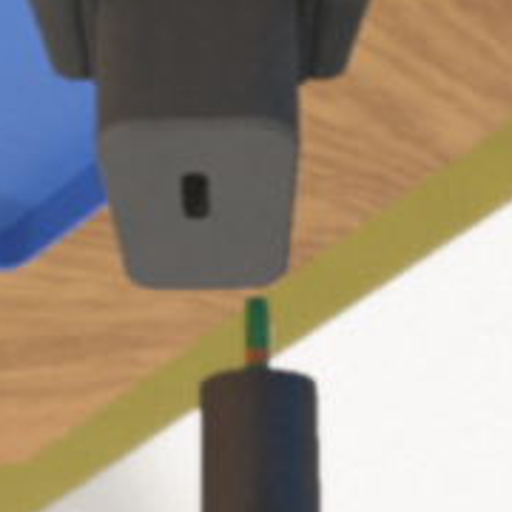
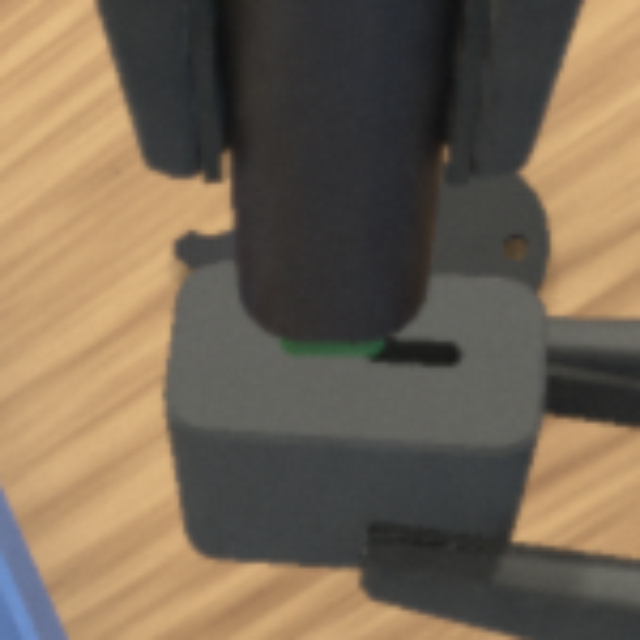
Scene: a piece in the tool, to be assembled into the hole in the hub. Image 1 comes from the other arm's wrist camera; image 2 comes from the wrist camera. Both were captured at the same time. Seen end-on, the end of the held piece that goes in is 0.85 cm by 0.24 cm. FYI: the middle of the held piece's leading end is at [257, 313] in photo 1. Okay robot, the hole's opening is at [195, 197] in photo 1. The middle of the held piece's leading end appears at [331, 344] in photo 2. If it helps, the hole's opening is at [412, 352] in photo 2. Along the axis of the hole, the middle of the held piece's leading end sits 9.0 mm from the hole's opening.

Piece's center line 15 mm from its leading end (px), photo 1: [260, 459]
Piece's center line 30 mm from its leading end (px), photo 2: [337, 62]
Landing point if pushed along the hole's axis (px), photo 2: [330, 405]
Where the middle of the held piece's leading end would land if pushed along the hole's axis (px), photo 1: [256, 229]
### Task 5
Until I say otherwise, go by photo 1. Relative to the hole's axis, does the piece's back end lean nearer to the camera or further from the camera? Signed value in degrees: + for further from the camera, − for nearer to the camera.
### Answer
0.0
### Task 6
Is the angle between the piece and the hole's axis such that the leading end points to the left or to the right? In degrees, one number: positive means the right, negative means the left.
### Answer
0.0
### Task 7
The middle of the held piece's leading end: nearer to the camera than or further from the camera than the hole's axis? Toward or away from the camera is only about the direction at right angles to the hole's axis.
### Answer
Further
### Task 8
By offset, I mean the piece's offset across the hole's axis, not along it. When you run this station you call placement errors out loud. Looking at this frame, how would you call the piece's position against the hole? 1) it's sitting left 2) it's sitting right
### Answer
2
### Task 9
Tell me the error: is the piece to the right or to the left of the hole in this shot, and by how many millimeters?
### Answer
To the right, 5.9 millimeters
